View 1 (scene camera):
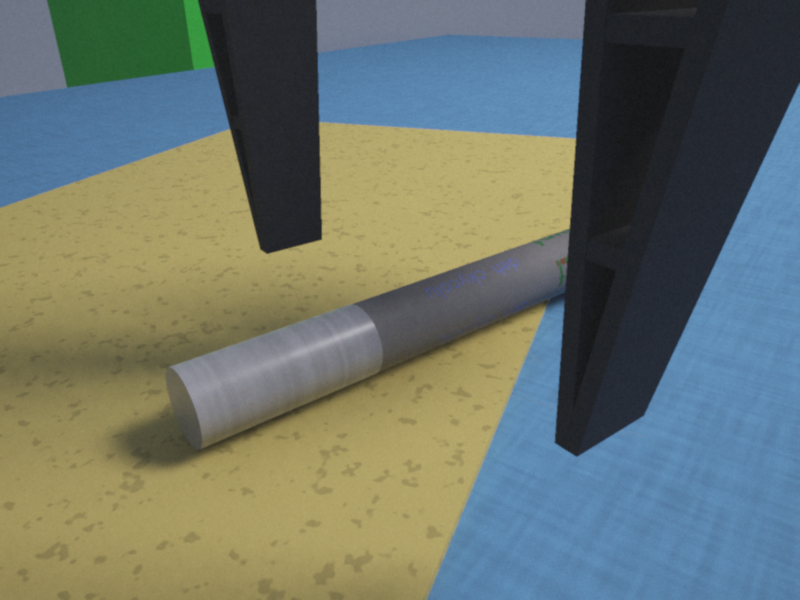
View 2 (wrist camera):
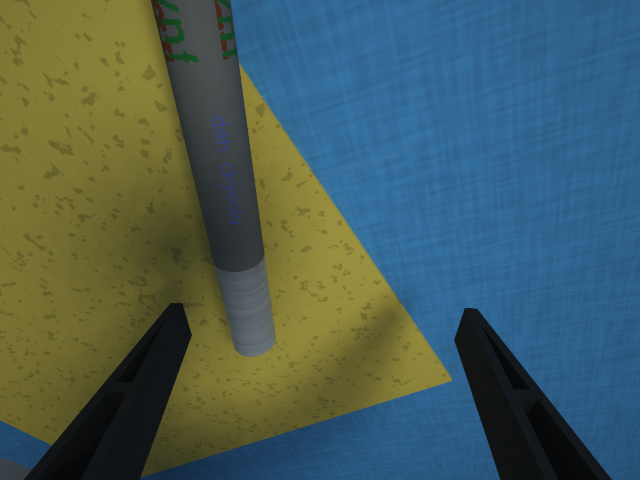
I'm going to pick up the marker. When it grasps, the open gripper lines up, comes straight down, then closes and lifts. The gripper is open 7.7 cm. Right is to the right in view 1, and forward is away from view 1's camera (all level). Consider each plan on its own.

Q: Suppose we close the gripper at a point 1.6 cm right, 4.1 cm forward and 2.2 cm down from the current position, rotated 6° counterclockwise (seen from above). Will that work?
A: Yes.

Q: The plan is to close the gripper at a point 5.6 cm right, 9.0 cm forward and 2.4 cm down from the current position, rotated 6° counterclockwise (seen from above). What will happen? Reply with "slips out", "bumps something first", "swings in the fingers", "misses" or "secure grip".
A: secure grip

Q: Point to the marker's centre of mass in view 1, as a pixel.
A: [460, 301]

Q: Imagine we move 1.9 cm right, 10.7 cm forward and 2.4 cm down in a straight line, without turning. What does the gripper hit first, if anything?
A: The marker

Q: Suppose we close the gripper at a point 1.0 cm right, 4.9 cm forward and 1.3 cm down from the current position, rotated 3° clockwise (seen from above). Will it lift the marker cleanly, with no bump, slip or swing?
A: No.

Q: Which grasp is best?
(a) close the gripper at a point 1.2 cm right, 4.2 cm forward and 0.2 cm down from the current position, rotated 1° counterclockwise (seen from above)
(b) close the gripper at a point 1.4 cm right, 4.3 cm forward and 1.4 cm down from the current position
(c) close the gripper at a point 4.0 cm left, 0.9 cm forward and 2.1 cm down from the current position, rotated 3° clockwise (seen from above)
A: (c)

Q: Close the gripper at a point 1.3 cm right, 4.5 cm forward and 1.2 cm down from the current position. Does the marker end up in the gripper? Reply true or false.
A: false

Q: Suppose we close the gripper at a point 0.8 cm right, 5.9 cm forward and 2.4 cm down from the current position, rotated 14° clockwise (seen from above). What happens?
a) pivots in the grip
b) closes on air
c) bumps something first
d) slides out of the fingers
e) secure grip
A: e

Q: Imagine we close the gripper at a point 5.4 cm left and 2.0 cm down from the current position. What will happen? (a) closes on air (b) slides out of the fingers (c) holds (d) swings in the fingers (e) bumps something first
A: a

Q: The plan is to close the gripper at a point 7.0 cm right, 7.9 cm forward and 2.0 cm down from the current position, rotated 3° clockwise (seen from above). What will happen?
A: It's held firmly, and lifts cleanly.

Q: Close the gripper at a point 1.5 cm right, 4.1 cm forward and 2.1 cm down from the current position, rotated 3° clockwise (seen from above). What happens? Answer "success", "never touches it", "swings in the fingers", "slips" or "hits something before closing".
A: success
